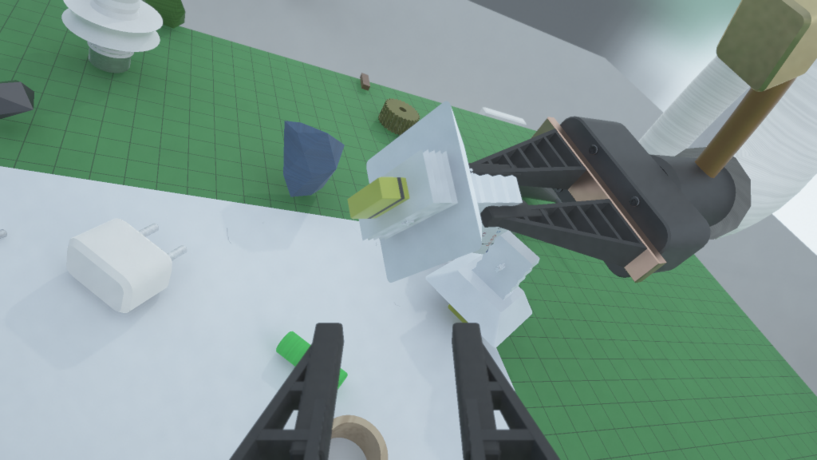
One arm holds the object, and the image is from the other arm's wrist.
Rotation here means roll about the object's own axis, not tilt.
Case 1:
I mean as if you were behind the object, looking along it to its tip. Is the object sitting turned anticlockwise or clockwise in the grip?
anticlockwise
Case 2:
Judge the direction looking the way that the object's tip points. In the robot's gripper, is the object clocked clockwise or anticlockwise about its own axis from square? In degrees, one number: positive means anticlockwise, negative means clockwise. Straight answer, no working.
22
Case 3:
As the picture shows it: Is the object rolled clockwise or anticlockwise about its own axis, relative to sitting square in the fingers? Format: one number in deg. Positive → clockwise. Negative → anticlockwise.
22
